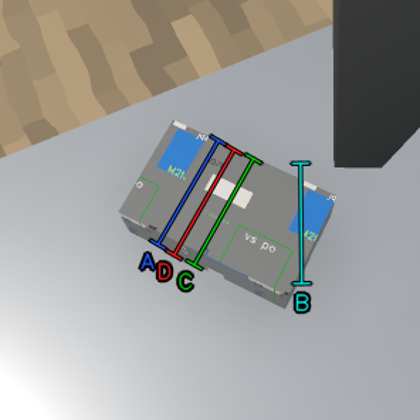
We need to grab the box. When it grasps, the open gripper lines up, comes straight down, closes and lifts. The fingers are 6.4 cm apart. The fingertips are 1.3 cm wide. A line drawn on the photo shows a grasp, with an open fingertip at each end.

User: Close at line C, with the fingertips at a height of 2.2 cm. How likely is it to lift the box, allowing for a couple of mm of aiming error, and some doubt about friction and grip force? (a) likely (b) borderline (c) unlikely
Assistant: a
